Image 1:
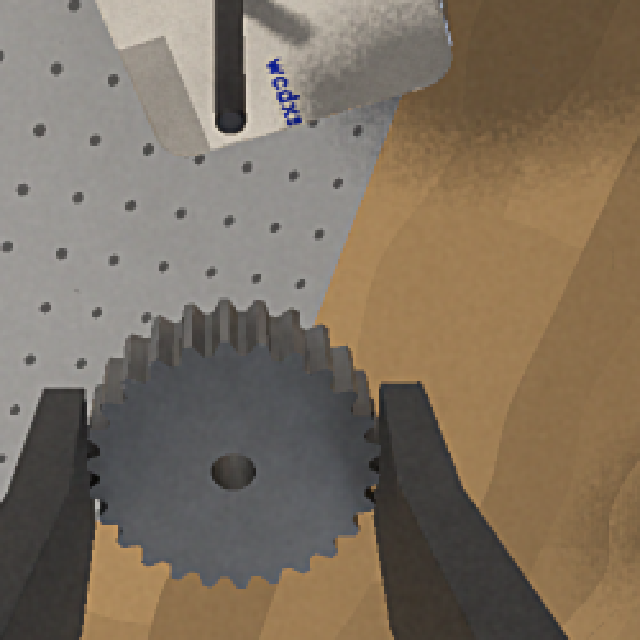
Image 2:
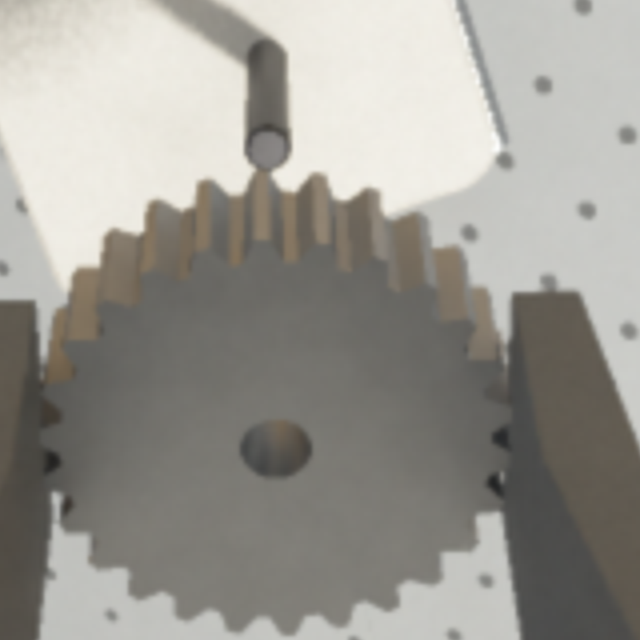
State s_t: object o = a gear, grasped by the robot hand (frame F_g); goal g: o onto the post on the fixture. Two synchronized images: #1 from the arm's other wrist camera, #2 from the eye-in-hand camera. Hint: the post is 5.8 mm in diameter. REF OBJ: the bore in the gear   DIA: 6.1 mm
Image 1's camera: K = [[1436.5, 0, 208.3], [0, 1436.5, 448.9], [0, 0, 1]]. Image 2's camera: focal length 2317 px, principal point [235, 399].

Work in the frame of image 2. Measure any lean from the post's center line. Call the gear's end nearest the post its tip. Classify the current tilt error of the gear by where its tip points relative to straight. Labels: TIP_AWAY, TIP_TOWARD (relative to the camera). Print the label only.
TIP_TOWARD
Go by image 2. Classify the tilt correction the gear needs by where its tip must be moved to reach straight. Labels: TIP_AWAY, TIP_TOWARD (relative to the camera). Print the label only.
TIP_AWAY
